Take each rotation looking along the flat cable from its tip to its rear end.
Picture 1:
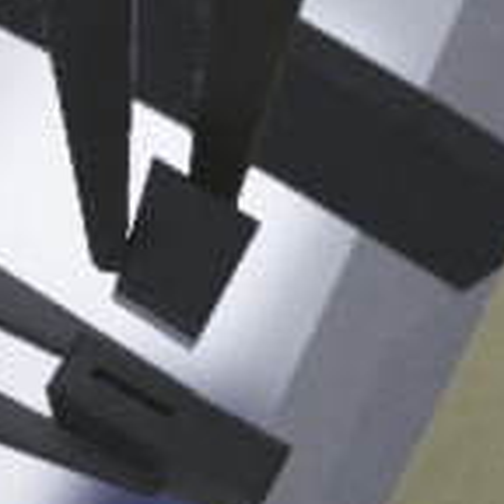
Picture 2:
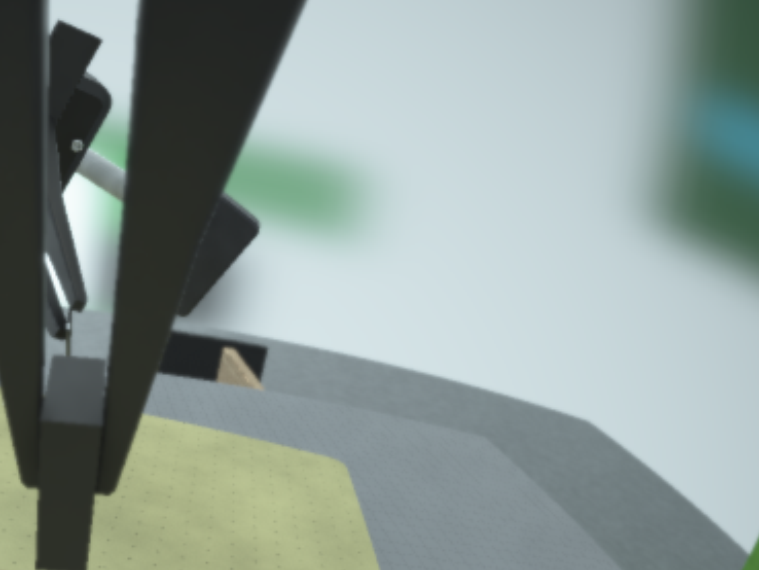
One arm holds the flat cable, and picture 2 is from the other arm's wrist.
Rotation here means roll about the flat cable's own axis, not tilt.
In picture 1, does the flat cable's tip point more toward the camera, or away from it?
away
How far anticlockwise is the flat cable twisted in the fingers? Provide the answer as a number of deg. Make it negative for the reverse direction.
27
